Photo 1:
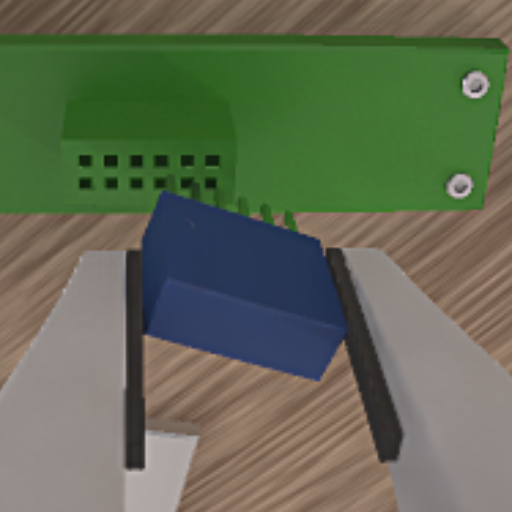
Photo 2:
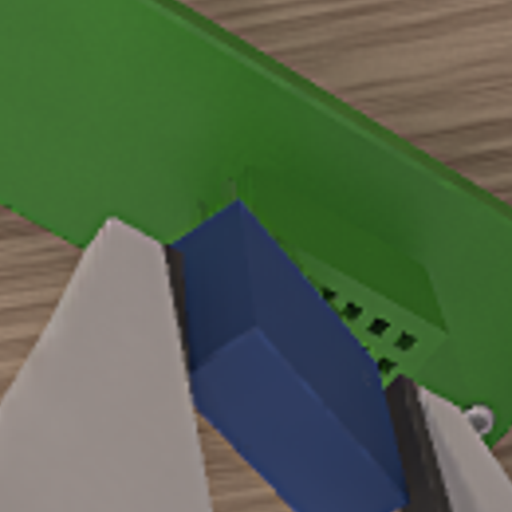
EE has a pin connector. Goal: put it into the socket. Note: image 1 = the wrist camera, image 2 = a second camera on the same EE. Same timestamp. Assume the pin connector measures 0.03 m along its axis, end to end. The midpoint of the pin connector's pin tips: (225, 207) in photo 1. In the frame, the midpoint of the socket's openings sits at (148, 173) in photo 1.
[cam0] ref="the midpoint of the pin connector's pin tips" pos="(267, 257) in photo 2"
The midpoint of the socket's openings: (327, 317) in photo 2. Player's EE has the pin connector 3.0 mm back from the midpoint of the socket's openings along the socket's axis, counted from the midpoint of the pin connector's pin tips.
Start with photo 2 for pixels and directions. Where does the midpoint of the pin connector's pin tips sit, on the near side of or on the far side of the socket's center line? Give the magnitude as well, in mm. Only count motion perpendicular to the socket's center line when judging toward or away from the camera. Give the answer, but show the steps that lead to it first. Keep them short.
Photo 2: tip at (267, 257), socket at (327, 317)
Photo 1: tip at (225, 207), socket at (148, 173)
Let g be the gap along the axis, d the offset away from photo 2's camera, and s the offset to the right in photo 2
s ≈ -4.8 mm
In photo 2 it looks -6.9 mm out along the axis: 0.55 g + 0.84 d + 0.03 s = -6.9
In photo 1 it looks 5.1 mm out along the axis: 0.46 g - 0.65 d + 0.61 s = 5.1
Solving: g = 3.2 mm, d = -10.1 mm
So: Near side, 10.1 mm

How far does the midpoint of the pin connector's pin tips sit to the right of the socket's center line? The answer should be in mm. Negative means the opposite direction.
-4.8

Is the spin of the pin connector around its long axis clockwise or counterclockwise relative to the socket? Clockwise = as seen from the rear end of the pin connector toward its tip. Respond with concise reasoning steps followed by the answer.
Across its tip, its midline runs from (247, 270) to (286, 244)
Matched to the socket, that would run from (253, 274) to (280, 240)
So it's rolled about 20° clockwise
So: Clockwise

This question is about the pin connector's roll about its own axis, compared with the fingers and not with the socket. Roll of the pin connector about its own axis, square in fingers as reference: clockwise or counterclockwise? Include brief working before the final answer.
Across its tip, its midline runs from (247, 270) to (286, 244)
Square in the fingers, that would run from (253, 274) to (280, 240)
So it's rolled about 20° clockwise
So: Clockwise

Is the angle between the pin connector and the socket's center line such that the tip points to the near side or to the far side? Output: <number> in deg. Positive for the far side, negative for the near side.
0
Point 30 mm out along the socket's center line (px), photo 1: (152, 295)
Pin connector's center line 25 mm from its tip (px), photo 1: (243, 310)
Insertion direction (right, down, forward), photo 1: [0.00, -0.42, 0.91]
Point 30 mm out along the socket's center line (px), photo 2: (368, 508)
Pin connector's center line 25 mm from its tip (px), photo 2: (290, 411)
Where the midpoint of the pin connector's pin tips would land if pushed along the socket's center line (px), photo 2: (264, 242)
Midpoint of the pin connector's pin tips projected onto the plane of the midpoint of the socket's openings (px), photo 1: (223, 196)
